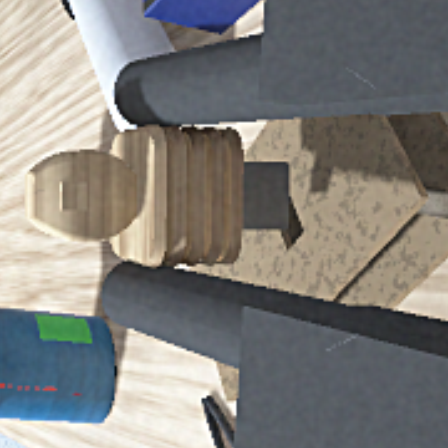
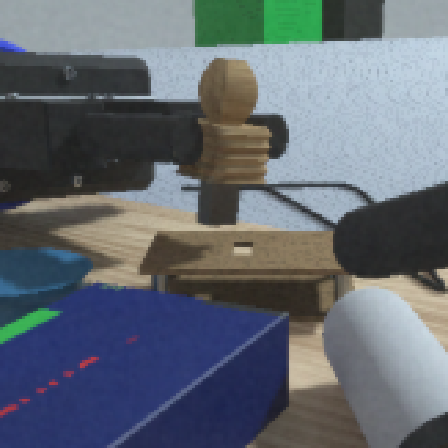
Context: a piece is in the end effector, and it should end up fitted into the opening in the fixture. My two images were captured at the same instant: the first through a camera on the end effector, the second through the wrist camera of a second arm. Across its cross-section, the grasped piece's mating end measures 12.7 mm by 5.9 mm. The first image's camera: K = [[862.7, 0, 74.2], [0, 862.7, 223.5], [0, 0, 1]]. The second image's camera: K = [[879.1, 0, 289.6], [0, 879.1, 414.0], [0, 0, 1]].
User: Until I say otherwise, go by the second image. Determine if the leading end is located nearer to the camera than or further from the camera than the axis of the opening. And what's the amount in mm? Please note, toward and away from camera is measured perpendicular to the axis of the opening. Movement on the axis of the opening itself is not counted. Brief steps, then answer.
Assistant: The second image: leading end at x=216, y=224, opening at x=242, y=247
The first image: leading end at x=281, y=195, opening at x=286, y=216
Let g be the gap along the axis, d the offset away from the second image's camera, and s the offset to the right in the second image
s ≈ -8.0 mm
In the second image it looks 7.7 mm out along the axis: 0.96 g + 0.28 d = 7.7
In the first image it looks 1.6 mm out along the axis: 0.83 g - 0.42 d + 0.37 s = 1.6
Solving: g = 7.1 mm, d = 3.2 mm
Answer: Further, 3.2 mm

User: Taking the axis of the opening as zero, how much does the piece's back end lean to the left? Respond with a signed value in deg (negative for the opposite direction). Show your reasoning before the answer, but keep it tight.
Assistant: Leading end at x=216, y=224
50 mm back along its center line: x=231, y=59
If it were straight, that would be at x=211, y=58
The difference has a component of 20.2 px to the right
At about 3.32 px/mm, that's 20.2 / 3.32 = 6.1 mm
Its back end leans asin(6.1 / 50) = 7° that way, so its leading end points to the left
Answer: -7

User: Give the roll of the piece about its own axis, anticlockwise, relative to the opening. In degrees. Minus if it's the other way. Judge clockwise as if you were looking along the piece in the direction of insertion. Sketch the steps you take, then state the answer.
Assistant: Across its leading end, its midline runs from x=203, y=224 to x=230, y=223
Matched to the opening, that would run from x=215, y=227 to x=218, y=220
So it's rolled about 43° clockwise
Answer: -43

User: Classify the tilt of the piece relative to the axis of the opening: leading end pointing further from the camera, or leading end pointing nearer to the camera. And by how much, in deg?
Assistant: Nearer, 4°

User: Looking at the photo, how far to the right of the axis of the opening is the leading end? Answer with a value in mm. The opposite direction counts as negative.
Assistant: -8.0

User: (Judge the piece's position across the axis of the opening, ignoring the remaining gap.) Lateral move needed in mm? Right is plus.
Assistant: 8.0 mm
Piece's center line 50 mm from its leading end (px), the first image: x=29, y=195
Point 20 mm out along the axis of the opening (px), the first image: x=200, y=203
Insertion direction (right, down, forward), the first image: [0.93, 0.13, 0.35]
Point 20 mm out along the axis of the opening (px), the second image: x=240, y=185
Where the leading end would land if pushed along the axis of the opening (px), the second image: x=217, y=245
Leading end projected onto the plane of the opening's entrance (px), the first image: x=312, y=200

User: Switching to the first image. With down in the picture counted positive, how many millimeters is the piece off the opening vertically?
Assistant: -4.0 mm

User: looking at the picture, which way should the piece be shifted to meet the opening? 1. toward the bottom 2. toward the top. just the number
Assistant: 1
